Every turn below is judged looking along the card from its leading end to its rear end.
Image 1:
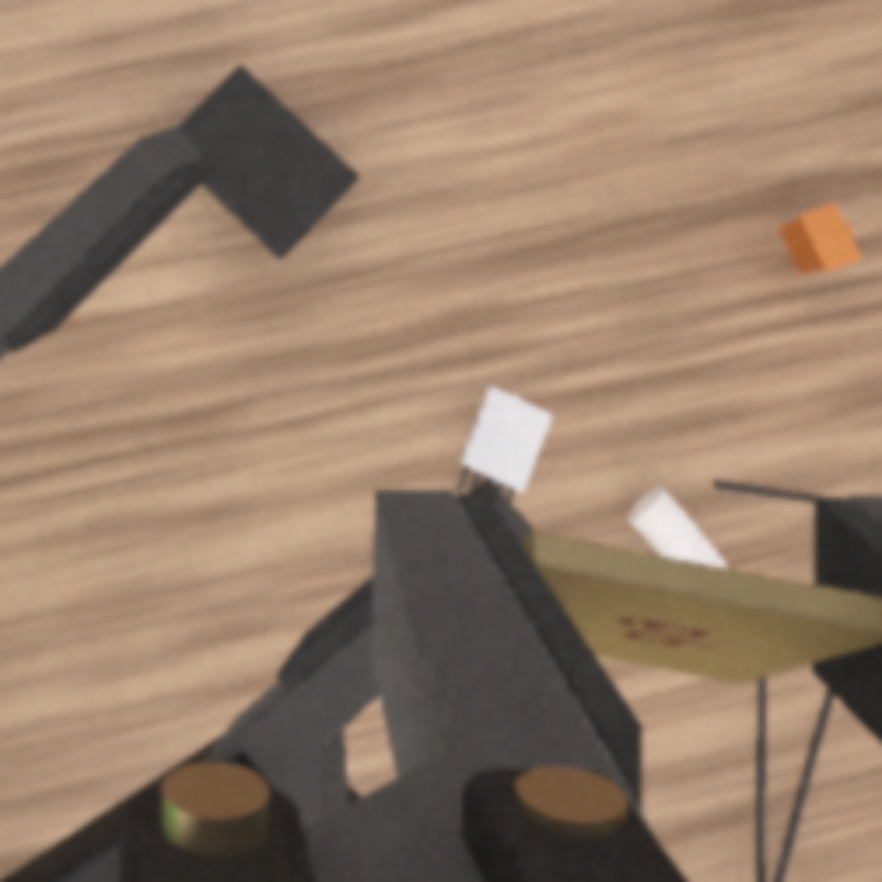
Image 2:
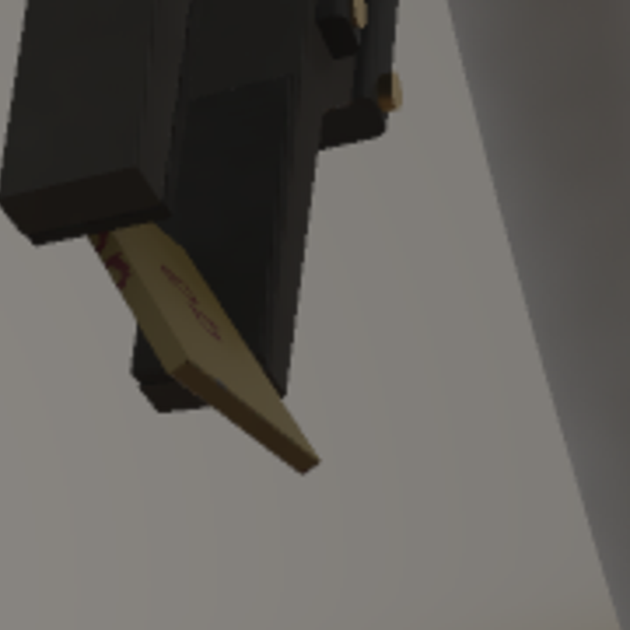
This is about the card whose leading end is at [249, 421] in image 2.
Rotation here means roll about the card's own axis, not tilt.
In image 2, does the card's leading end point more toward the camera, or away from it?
toward

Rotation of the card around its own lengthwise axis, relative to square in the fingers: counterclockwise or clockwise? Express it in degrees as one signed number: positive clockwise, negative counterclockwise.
-10
